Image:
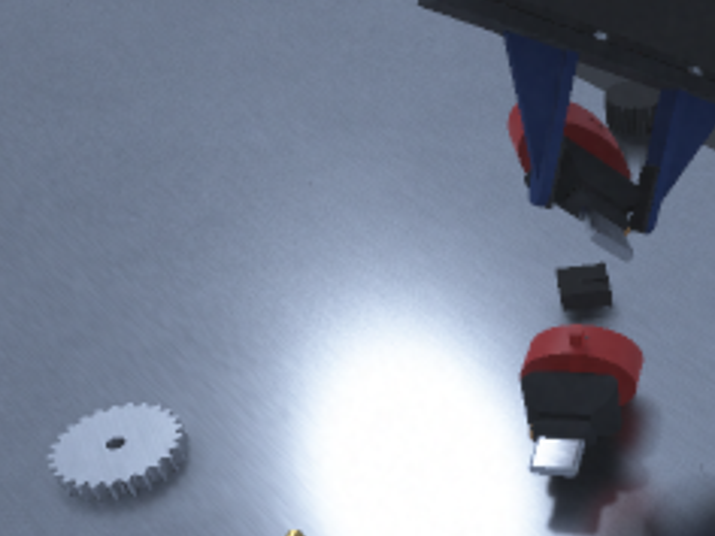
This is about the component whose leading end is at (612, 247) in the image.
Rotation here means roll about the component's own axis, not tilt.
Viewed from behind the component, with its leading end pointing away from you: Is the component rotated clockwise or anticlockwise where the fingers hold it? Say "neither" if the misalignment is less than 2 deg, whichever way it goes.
Anticlockwise
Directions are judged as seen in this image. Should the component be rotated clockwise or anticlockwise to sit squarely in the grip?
Anticlockwise
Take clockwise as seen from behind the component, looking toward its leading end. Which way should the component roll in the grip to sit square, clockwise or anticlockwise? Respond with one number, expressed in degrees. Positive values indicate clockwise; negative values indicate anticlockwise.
17
